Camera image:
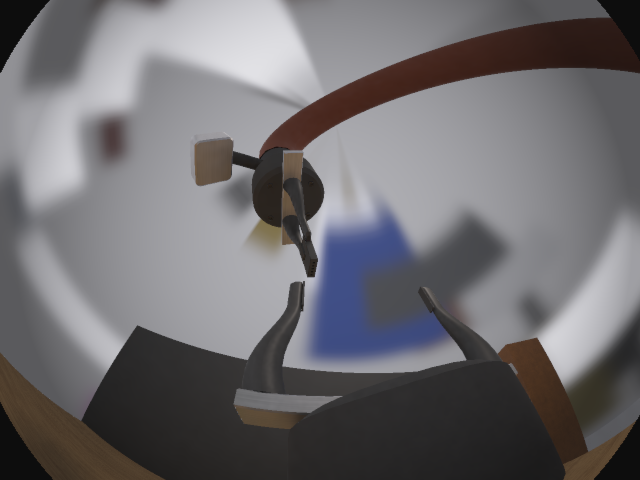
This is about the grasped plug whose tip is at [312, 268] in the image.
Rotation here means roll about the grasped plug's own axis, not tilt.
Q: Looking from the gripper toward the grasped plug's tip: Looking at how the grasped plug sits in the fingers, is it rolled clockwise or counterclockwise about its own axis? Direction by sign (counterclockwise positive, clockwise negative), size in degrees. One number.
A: 4.8
